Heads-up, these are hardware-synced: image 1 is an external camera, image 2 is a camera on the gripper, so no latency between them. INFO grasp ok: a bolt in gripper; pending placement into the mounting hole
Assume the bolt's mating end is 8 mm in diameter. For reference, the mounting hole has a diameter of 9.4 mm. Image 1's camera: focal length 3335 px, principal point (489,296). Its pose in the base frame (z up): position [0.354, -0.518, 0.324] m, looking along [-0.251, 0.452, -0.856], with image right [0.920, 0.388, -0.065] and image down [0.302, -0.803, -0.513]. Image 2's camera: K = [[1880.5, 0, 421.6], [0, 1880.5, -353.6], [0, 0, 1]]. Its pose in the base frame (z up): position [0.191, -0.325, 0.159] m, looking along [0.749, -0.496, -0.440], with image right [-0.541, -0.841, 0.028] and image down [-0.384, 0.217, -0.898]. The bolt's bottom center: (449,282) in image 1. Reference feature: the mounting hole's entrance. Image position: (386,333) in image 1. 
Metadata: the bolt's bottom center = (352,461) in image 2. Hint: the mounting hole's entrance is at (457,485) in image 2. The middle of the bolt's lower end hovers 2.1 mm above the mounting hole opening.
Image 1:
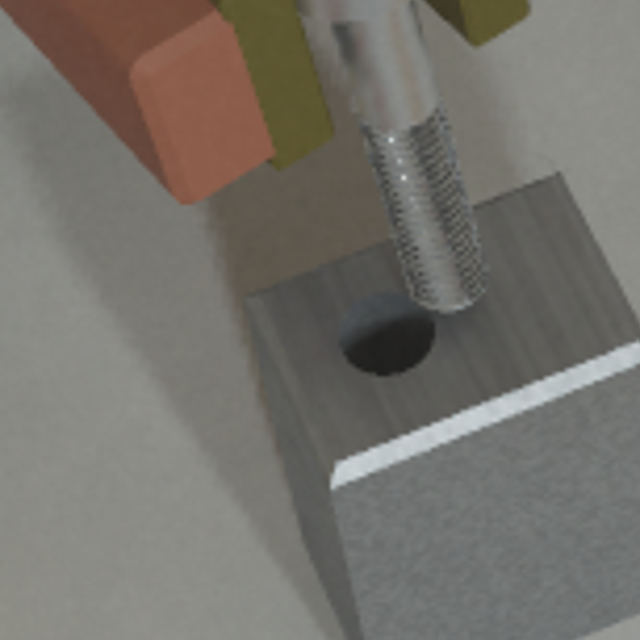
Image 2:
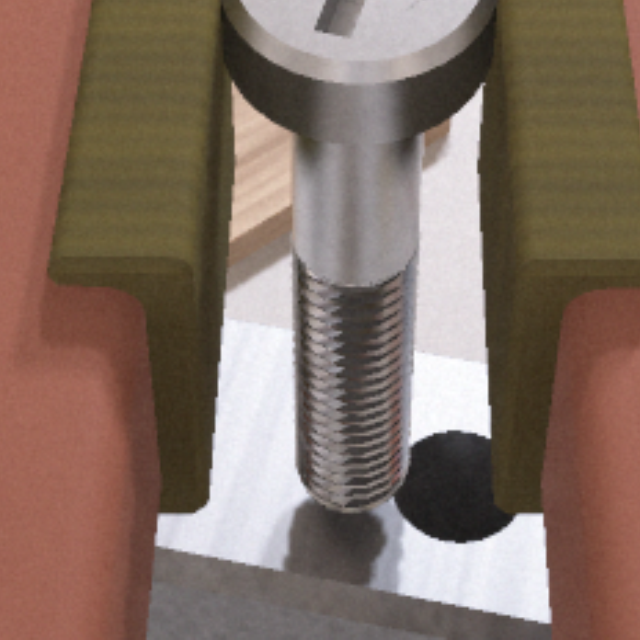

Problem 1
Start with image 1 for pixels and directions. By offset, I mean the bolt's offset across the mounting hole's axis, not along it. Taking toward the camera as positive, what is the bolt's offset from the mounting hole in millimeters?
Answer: -3 mm
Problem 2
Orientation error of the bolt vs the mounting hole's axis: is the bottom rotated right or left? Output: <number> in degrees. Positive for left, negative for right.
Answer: -4.8
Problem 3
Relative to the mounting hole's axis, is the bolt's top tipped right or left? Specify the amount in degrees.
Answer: left, 4.8°
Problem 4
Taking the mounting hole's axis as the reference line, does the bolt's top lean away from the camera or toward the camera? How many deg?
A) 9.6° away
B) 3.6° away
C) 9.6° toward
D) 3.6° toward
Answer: A
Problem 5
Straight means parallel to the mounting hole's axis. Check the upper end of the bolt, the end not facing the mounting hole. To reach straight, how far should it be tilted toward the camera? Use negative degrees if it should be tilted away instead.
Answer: 9.6°
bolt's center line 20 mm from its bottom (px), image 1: (409,143)
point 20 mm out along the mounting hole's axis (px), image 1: (366,222)
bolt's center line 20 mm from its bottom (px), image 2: (354,290)
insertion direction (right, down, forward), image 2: [-0.03, 0.90, 0.44]
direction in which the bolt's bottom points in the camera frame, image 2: [-0.03, 0.80, 0.60]
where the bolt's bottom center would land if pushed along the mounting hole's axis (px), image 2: (351,483)
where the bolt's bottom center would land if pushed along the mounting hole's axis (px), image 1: (450,293)
